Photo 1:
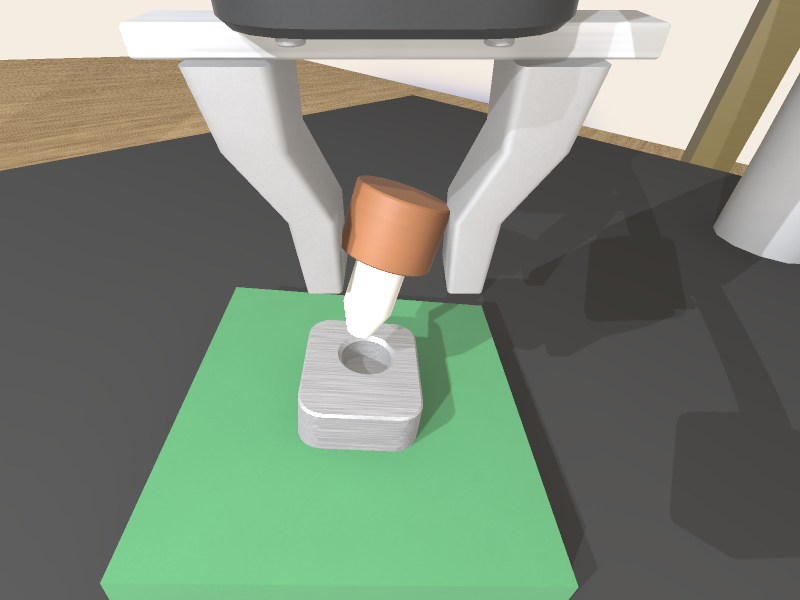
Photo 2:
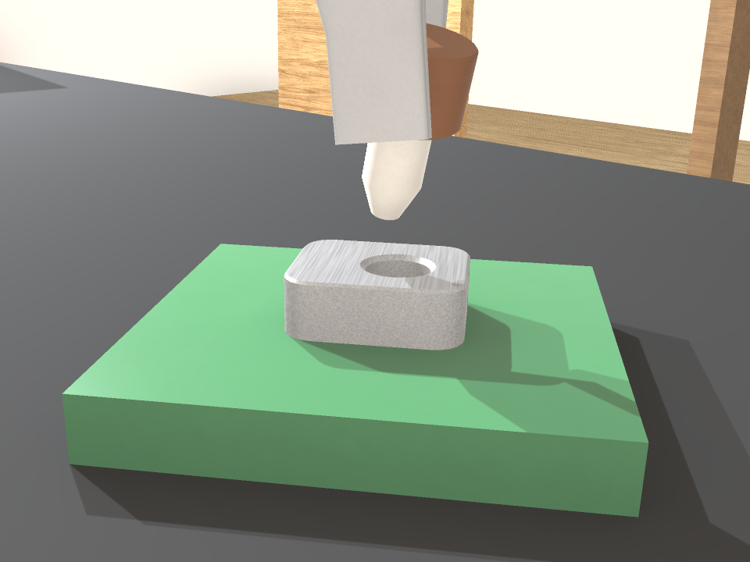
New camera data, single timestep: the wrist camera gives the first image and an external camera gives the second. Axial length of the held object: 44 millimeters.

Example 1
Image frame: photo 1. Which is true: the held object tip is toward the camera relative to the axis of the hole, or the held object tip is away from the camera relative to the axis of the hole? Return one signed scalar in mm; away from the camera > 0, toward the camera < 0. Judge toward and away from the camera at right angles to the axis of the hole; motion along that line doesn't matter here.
-4
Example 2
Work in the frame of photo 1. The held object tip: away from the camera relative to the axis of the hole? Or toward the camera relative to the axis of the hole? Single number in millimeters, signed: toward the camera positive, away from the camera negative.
4
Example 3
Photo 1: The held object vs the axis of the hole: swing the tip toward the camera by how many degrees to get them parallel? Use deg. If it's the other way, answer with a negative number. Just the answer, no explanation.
-11
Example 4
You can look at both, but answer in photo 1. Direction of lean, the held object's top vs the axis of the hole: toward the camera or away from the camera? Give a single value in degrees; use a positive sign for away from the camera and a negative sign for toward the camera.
11
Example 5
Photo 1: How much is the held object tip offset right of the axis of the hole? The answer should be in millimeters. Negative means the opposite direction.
-3
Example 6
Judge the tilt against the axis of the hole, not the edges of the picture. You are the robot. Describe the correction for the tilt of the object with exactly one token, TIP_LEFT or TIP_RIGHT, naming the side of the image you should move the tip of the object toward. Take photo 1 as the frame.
TIP_RIGHT
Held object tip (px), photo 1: x=359, y=331
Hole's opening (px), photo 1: x=366, y=353
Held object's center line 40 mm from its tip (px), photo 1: x=401, y=205
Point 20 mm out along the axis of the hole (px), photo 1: x=372, y=304
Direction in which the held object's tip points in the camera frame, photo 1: [-0.31, 0.87, 0.38]
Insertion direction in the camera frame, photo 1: [-0.12, 0.81, 0.57]
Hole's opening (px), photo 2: x=398, y=265
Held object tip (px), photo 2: x=385, y=212
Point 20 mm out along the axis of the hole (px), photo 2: x=400, y=185
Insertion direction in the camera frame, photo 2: [-0.02, 0.95, 0.32]
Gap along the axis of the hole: 12 mm
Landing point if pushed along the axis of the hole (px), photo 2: x=384, y=260
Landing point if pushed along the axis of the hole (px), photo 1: x=356, y=361
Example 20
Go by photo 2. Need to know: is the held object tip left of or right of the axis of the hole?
Left
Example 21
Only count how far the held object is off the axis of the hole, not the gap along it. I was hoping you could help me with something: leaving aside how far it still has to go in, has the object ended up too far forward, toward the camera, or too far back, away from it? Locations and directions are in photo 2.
back
